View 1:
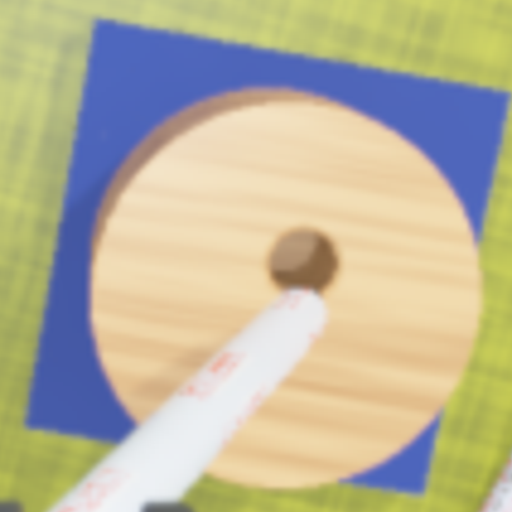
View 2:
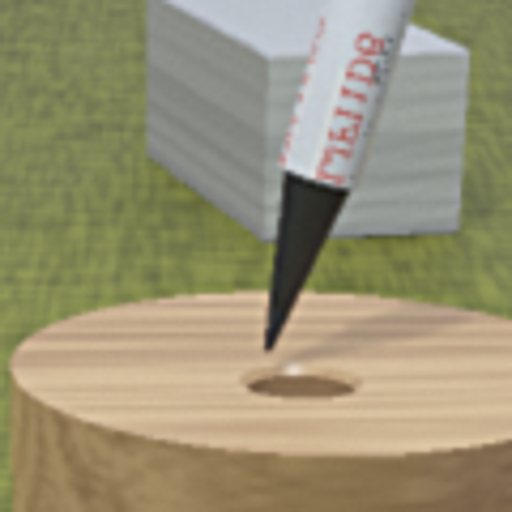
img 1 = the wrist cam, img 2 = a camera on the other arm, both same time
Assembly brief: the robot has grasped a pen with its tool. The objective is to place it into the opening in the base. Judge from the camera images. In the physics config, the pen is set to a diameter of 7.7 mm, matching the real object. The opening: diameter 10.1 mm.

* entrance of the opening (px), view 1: (303, 265)
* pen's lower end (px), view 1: (318, 295)
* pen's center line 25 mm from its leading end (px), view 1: (287, 328)
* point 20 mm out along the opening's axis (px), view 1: (319, 286)
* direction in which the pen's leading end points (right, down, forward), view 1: [0.28, -0.23, 0.93]
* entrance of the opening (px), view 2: (301, 381)
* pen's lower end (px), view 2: (267, 351)
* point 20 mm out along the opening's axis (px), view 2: (309, 164)
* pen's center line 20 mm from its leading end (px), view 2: (329, 140)
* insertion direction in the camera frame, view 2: [-0.02, 0.89, 0.45]
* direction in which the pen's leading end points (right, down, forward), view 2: [-0.28, 0.90, 0.35]
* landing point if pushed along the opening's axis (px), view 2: (266, 371)
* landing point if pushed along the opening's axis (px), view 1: (316, 293)

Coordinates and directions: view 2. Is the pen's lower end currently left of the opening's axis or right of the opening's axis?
left

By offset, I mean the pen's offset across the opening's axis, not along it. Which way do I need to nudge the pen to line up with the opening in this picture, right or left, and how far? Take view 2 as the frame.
Right, 3.3 mm

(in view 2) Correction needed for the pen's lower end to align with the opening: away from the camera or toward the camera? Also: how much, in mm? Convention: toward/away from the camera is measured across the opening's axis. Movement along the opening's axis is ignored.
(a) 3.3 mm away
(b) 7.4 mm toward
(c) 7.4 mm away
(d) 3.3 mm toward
d

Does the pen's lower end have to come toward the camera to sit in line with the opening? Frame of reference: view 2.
yes

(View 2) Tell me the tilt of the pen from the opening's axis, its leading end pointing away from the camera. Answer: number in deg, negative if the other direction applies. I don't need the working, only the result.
-6

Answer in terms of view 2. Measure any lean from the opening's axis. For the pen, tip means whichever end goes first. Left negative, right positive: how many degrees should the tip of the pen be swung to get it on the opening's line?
15°

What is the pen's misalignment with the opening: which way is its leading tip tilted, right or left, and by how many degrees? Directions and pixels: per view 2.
Left, 15 degrees
